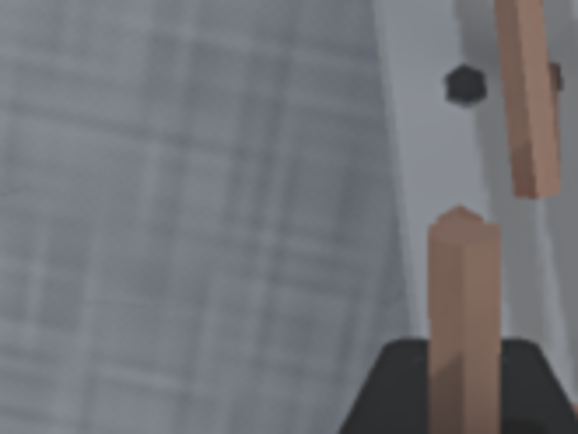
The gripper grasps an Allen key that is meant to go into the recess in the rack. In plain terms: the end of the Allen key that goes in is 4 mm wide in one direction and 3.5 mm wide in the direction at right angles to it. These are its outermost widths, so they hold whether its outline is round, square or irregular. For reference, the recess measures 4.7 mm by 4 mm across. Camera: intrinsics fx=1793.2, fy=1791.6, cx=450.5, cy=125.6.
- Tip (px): (459, 228)
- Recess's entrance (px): (465, 87)
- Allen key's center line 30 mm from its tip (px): (461, 399)
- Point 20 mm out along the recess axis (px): (453, 125)
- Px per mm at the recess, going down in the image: 10.2

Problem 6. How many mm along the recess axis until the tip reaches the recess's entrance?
Can't tell exactly from nearly end-on: about 31 to 49 mm. A side view would settle it.
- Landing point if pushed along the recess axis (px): (482, 128)

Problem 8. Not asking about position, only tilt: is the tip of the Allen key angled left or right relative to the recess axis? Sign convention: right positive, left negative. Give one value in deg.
-3

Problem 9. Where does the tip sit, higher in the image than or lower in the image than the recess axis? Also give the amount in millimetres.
Lower, 4.1 mm

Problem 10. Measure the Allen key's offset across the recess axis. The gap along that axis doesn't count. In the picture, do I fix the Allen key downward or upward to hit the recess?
Fix it upward in the picture.

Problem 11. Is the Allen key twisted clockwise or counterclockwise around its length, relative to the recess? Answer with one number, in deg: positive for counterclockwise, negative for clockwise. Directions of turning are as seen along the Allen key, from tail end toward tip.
-6

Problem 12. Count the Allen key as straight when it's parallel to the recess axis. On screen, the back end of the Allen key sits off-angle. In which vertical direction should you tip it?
Up

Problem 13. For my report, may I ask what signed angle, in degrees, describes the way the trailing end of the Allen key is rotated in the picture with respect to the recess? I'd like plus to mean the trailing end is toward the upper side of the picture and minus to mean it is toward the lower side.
-6°
